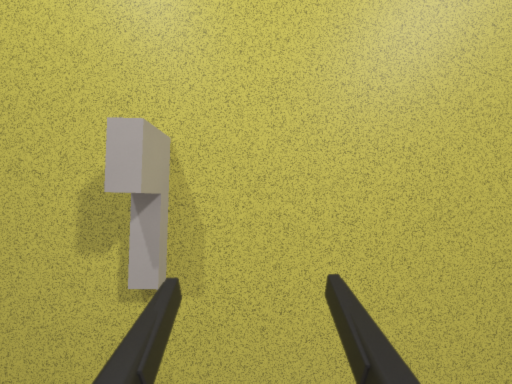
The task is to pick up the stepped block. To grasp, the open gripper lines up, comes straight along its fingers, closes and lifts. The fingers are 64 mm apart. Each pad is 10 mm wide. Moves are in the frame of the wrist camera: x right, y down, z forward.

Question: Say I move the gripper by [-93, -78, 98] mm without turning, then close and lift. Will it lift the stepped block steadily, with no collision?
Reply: Yes.
